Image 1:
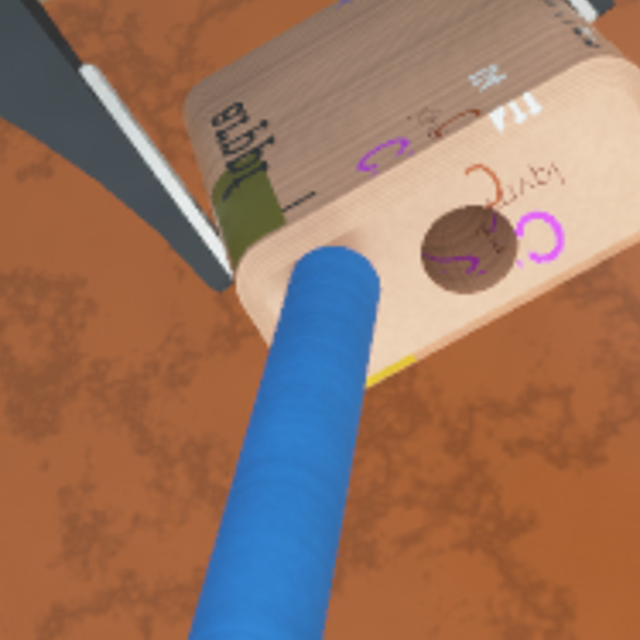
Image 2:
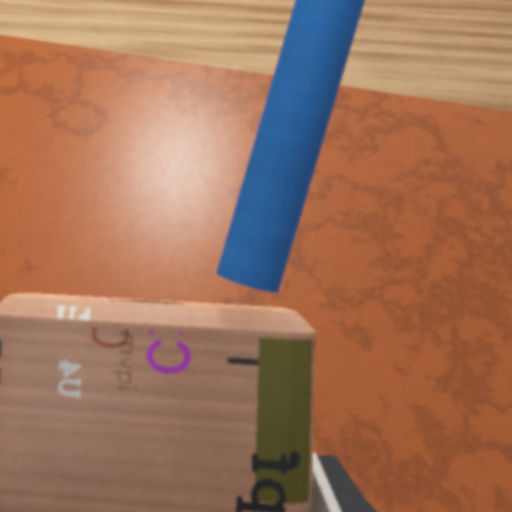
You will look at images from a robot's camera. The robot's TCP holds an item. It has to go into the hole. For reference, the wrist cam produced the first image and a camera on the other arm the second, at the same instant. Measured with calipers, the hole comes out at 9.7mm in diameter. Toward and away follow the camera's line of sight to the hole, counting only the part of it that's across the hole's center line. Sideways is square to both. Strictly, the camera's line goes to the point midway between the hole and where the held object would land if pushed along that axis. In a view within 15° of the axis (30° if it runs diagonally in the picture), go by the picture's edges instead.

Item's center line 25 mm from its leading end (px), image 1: (307, 406)
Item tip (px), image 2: (246, 282)
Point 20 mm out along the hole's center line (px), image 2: (157, 168)
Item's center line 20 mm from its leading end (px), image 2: (287, 144)
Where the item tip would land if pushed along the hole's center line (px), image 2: (246, 308)
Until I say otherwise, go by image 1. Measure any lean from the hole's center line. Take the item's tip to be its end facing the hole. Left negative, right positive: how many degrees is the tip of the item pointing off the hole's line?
14°
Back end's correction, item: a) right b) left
a
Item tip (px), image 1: (334, 287)
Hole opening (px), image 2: (152, 301)
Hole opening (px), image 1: (469, 250)
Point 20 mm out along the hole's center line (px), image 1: (526, 340)
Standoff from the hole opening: 4 mm
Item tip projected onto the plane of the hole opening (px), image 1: (328, 271)
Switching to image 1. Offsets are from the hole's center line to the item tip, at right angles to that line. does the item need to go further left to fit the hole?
no
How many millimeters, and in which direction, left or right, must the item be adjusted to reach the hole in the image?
13 mm, right
